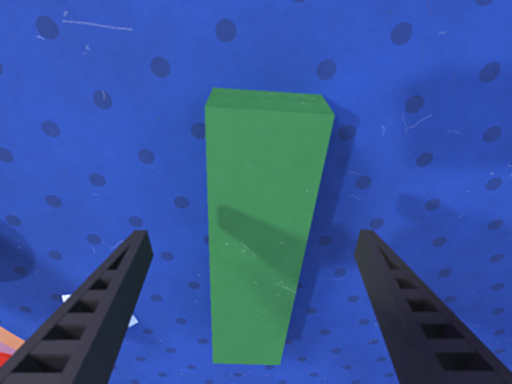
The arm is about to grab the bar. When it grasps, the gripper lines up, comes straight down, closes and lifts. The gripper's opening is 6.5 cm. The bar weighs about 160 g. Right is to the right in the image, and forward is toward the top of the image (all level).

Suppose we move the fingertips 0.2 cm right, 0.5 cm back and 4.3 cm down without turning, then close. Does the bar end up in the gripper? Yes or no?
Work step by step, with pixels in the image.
Open fingertips: [185, 182] and [331, 182]
Their height above the table: 1.0 cm
Way in: clear.
The fingers overlap it by 1.4 cm from their tips.
Width at the pads: 4.4 cm
Once gripped, the pads press on it head-on.
Weight: about 160 g
Center of mass: [254, 260], 4.8 cm horizontally from the middle of where it's gripped
The pads can hold that.
Answer: Yes

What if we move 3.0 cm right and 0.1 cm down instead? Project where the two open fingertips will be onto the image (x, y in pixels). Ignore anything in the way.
[244, 240] and [448, 240]
